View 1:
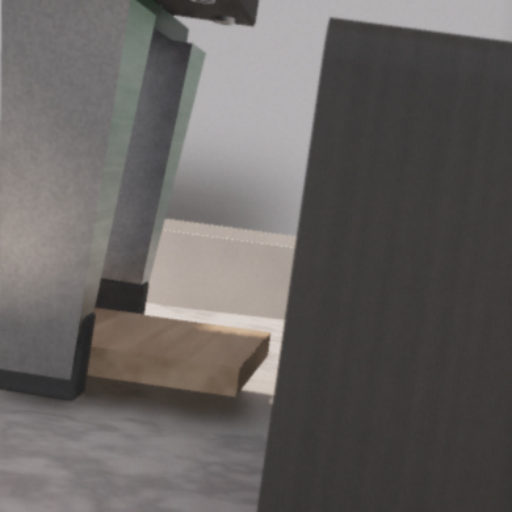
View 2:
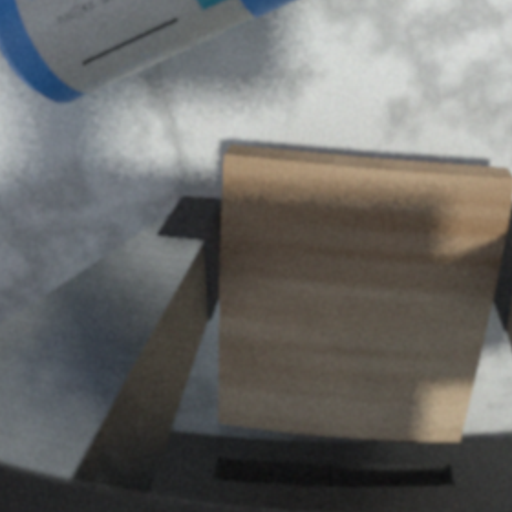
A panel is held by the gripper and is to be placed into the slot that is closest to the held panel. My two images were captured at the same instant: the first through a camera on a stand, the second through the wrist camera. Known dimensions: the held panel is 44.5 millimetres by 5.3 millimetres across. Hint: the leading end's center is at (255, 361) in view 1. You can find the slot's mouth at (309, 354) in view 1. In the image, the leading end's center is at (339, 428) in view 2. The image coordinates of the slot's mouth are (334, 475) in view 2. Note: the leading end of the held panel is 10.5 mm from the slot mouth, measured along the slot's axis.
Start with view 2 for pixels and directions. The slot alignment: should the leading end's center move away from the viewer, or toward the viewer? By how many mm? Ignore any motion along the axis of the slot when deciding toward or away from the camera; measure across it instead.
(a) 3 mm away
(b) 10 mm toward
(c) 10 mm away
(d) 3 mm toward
d
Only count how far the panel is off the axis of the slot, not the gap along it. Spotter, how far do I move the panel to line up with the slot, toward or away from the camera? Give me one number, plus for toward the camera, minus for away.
+3 mm
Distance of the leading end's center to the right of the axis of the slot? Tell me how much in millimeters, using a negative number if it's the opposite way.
0
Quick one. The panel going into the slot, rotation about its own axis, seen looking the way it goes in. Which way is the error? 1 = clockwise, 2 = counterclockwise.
1
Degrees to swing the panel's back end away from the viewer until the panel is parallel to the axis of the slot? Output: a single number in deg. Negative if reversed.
-1
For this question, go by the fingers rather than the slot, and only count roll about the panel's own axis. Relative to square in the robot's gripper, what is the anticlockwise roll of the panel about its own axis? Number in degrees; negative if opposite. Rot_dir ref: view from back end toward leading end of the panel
0
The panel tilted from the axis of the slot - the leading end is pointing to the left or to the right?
left
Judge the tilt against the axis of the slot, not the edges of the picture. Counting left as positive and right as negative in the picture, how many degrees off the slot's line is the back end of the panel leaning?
-2°
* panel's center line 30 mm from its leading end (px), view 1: (110, 340)
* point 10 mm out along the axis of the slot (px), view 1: (260, 347)
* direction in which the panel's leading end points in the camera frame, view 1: [0.99, 0.12, -0.10]
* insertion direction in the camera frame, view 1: [0.99, 0.14, -0.06]
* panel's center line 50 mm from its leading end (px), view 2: (368, 186)
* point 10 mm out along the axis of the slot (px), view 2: (337, 440)
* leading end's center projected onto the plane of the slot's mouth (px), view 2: (337, 465)
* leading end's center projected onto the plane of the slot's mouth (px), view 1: (307, 369)
